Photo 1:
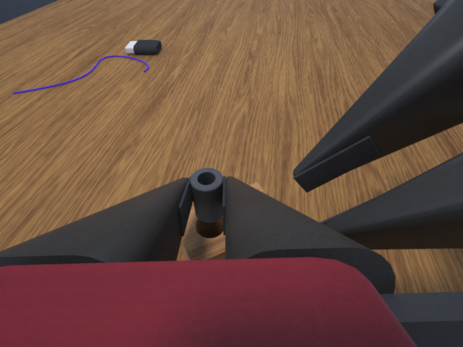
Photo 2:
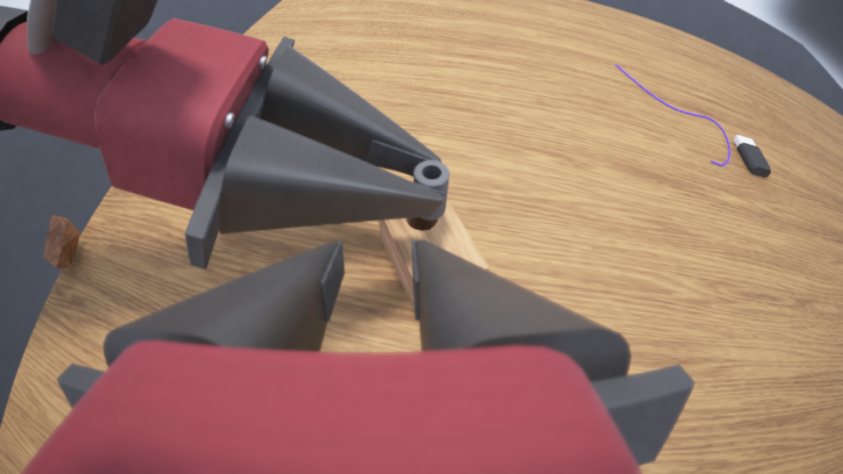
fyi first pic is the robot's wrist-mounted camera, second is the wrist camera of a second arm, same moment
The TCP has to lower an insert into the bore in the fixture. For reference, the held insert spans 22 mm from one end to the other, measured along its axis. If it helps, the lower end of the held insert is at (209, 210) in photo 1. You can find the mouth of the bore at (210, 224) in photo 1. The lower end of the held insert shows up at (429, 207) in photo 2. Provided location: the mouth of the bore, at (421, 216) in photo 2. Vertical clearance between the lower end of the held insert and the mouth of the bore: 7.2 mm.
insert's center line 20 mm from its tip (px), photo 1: (206, 181)
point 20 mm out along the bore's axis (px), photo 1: (207, 198)
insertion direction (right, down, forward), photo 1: [0.01, 0.71, 0.71]
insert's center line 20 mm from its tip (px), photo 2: (431, 176)
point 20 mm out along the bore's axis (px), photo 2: (422, 187)
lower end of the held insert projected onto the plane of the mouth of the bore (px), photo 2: (429, 217)
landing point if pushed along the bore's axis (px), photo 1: (210, 219)

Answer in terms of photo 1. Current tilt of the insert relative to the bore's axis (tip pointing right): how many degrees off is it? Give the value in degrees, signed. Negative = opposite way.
0

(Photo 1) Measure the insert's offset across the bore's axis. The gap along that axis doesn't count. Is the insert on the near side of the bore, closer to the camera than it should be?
No

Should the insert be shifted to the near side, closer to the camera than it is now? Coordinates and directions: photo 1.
Yes
